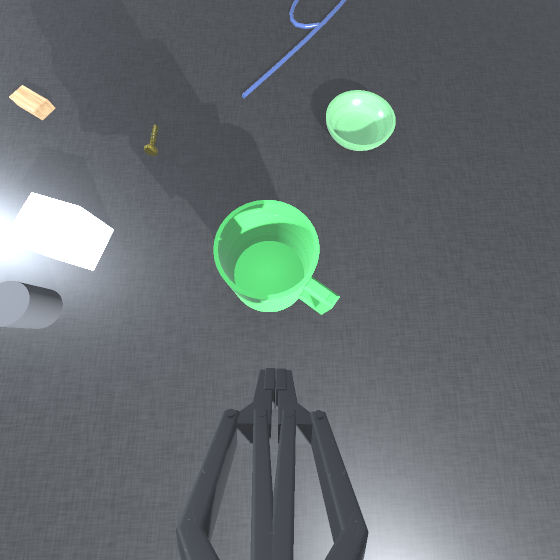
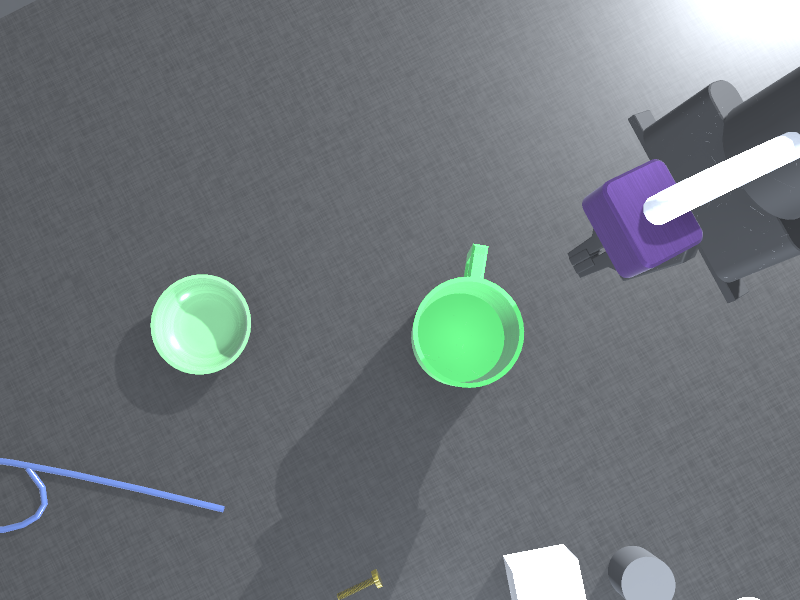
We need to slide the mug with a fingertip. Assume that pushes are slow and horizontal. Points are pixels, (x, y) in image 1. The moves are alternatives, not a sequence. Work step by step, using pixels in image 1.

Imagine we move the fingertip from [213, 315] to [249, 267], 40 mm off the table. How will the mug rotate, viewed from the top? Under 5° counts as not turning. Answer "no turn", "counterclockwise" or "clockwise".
Center of mass: [273, 268]
Looking along the push, its line passes 17 mm left of the center of mass.
Pushing on the left turns it clockwise.
Answer: clockwise

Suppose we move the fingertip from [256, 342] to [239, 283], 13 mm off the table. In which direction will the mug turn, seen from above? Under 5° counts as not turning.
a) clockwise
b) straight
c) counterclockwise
Center of mass: [273, 268]
Looking along the push, its line passes 36 mm left of the center of mass.
Pushing on the left turns it clockwise.
Answer: a

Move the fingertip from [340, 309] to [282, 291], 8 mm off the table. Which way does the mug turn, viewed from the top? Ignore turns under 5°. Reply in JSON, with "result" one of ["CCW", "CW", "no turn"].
Center of mass: [273, 268]
Looking along the push, its line passes 14 mm left of the center of mass.
Pushing on the left turns it clockwise.
Answer: {"result": "CW"}

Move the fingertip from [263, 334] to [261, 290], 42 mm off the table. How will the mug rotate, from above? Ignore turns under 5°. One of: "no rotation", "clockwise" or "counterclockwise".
Center of mass: [273, 268]
Looking along the push, its line passes 12 mm left of the center of mass.
Pushing on the left turns it clockwise.
Answer: clockwise

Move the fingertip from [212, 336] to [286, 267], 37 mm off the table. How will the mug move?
Center of mass: [273, 268]
Looking along the push, its line passes 8 mm right of the center of mass.
Pushing on the right turns it counterclockwise.
Answer: It slides, and turns counterclockwise by about 25° (seen from above).
